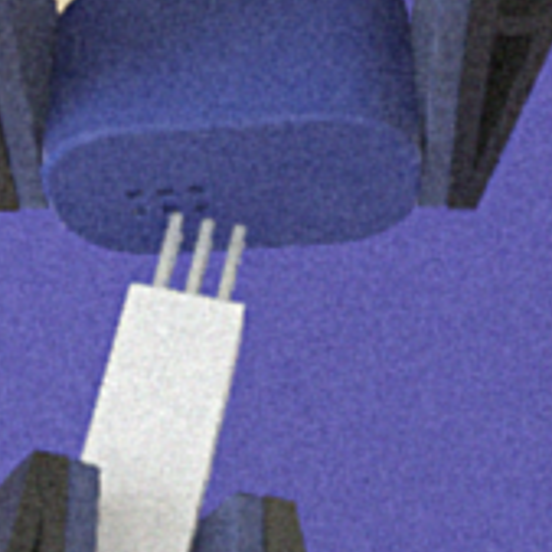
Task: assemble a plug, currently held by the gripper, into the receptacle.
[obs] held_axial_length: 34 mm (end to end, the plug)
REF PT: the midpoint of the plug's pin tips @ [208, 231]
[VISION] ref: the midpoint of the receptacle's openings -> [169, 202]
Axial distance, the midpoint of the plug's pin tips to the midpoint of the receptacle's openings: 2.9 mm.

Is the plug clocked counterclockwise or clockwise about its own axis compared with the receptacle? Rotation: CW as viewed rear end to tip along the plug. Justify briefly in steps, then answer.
Across its tip, its midline runs from [172, 224] to [243, 238]
Matched to the receptacle, that would run from [173, 227] to [243, 234]
So it's rolled about 10° clockwise
Final answer: clockwise

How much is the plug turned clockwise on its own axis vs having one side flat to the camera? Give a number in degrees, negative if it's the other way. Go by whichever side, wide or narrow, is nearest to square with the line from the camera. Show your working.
Across its tip, its midline runs from [172, 224] to [243, 238]
Square to the camera, that would run from [173, 222] to [243, 240]
So it's rolled about 6° counterclockwise
Final answer: -6

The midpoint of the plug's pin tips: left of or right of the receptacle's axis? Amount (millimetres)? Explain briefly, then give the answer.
Tip at [208, 231], receptacle at [169, 202]
Gap along the axis ≈ 2.9 mm
Pushed straight in, it lands at [208, 201]
Its miss has a component of 39.8 px right
Scale that way ≈ 12.26 px/mm
Offset = 39.8 / 12.26 = 3.2 mm
Final answer: 3.2 mm right

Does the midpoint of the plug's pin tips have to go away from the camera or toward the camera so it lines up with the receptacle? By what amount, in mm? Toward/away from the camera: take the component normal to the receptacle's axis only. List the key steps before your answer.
Tip at [208, 231], receptacle at [169, 202]
Gap along the axis ≈ 2.9 mm
Pushed straight in, it lands at [208, 201]
Its miss has a component of 2.4 px toward the camera
Scale that way ≈ 6.83 px/mm
Offset = 2.4 / 6.83 = 0.4 mm
Final answer: 0.4 mm away

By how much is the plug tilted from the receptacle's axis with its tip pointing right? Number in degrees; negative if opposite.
11

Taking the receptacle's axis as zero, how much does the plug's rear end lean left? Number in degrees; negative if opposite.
11

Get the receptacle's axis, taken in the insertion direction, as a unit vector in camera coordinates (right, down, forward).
[-0.03, -0.83, 0.55]

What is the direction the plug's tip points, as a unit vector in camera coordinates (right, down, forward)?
[0.16, -0.82, 0.55]

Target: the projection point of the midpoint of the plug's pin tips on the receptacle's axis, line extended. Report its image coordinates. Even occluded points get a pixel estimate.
[167, 232]

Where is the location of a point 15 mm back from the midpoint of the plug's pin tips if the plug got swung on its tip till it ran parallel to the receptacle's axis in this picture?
[204, 399]
